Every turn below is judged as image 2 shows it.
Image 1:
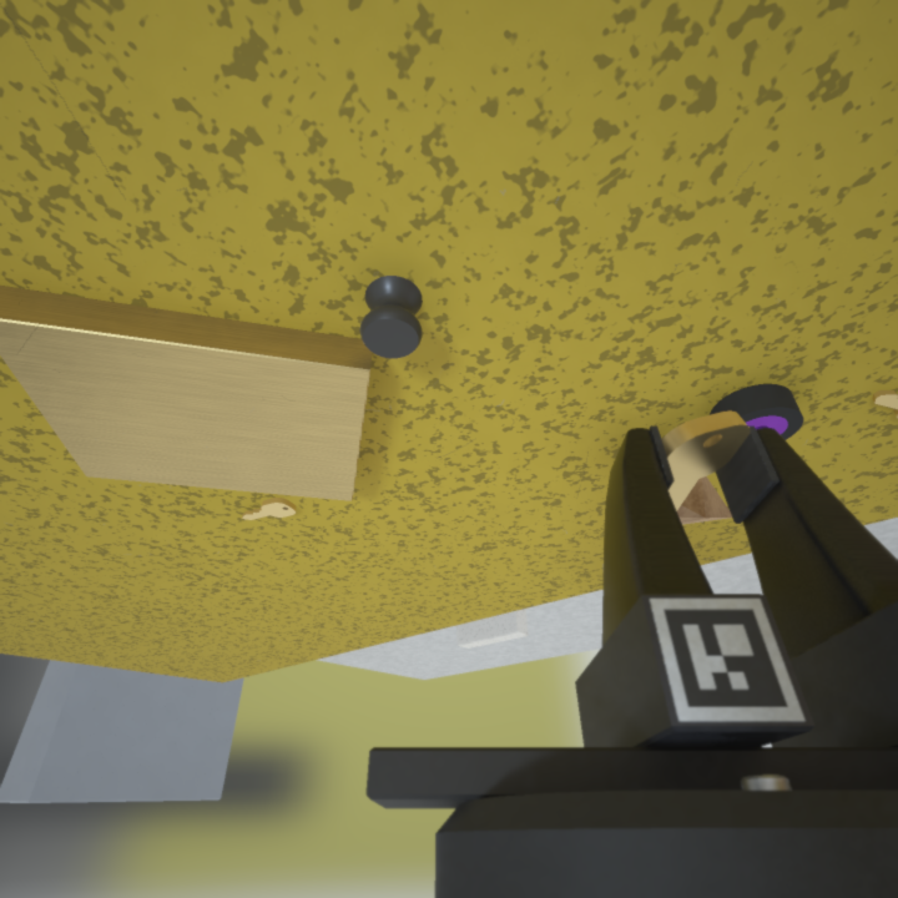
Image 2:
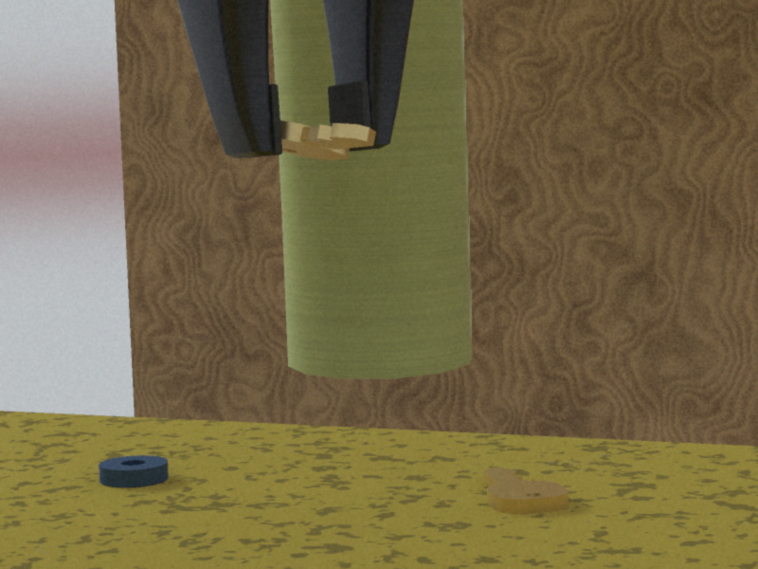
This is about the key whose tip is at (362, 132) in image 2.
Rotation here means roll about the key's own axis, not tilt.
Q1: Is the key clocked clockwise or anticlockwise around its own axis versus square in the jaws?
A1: Clockwise
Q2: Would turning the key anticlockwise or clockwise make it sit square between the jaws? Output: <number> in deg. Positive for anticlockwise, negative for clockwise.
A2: +16
